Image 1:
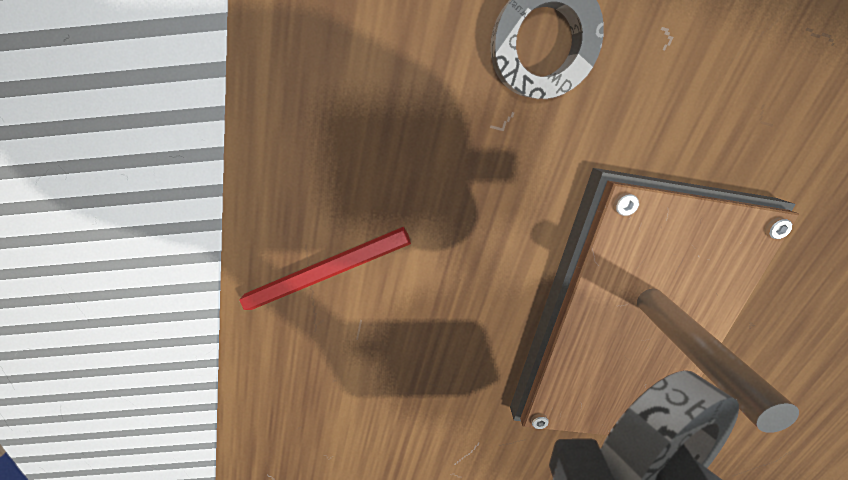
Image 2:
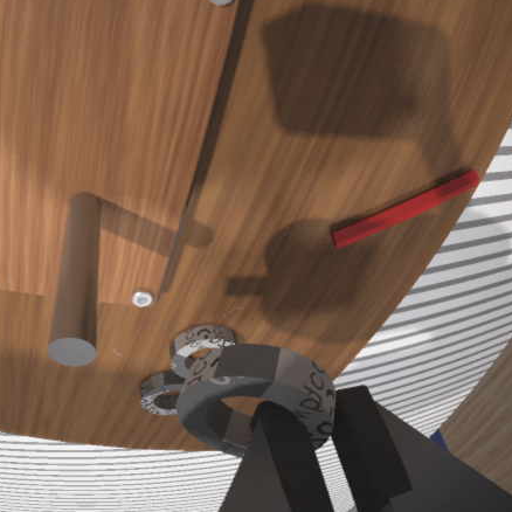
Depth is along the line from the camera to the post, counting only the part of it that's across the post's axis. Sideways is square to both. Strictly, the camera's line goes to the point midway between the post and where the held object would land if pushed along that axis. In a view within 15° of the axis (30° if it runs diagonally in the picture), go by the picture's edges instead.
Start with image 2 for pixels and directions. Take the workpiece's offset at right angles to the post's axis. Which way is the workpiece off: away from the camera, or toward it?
away
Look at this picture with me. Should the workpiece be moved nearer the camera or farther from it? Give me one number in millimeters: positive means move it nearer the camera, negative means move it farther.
+11.0 mm
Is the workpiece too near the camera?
No
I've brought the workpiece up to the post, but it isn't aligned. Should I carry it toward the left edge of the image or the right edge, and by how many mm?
The left edge, 34.6 mm
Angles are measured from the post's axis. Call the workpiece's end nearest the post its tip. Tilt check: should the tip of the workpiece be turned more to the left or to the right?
left
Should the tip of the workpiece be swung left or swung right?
It should be swung left.
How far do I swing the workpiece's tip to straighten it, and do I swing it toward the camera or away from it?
5°, toward the camera
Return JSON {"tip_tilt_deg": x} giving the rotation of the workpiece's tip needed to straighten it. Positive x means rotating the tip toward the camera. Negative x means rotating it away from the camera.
{"tip_tilt_deg": 5}
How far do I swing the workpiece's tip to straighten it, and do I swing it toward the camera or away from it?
5°, toward the camera
